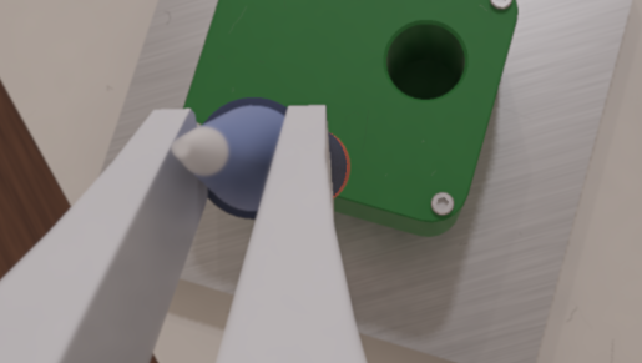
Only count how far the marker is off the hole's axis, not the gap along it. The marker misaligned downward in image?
Yes
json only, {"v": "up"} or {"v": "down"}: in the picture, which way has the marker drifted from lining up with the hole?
{"v": "down"}
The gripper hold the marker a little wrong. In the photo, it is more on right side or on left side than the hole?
Left side
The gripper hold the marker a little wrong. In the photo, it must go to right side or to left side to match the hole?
Right side
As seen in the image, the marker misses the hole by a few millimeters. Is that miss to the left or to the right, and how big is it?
To the left, 26.3 mm
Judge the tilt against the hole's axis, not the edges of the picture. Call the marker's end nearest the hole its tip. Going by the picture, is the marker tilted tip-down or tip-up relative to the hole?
tip-up
